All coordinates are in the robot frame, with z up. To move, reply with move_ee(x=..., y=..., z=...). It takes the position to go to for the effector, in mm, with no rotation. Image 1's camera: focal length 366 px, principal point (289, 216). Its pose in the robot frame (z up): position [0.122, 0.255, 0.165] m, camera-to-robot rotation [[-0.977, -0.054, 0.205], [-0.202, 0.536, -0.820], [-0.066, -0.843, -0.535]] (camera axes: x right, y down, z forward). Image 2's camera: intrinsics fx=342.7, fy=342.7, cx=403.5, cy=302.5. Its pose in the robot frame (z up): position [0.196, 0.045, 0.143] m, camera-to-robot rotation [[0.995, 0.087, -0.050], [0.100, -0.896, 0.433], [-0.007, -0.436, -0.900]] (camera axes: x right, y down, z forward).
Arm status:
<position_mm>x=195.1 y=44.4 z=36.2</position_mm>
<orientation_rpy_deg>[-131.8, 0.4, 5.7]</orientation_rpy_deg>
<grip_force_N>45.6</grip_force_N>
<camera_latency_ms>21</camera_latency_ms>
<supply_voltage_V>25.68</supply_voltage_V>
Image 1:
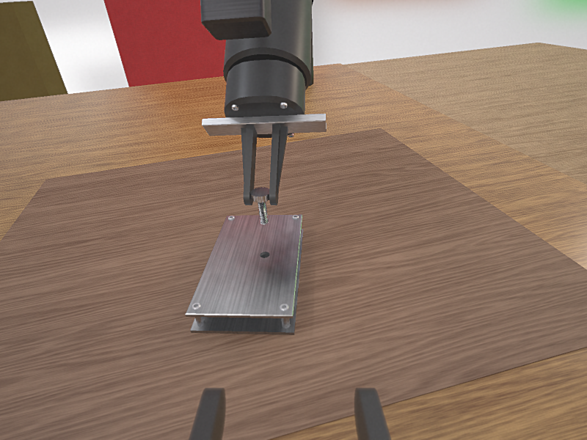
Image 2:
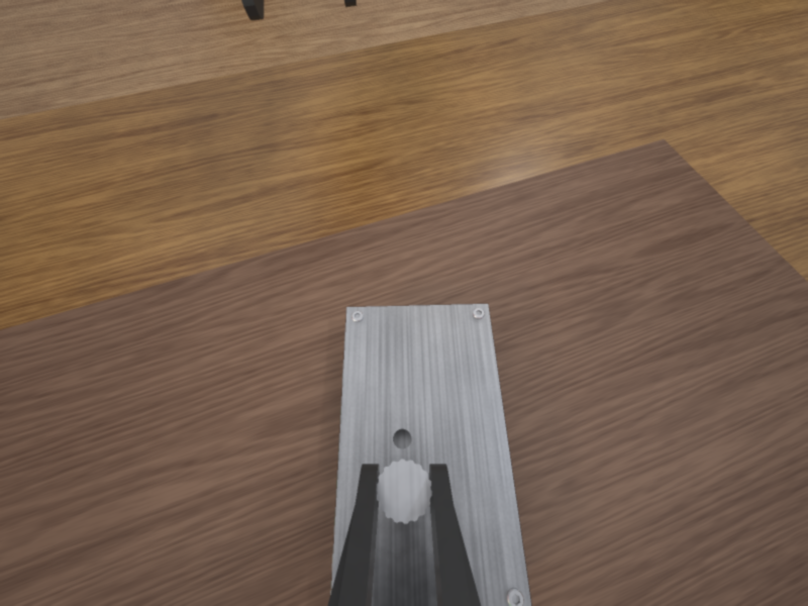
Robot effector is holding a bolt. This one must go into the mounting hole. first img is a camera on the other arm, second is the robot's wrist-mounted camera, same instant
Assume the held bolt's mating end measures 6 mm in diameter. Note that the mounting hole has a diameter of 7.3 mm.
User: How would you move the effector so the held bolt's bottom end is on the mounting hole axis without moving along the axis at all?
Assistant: move_ee(x=192.6, y=59.6, z=36.2)
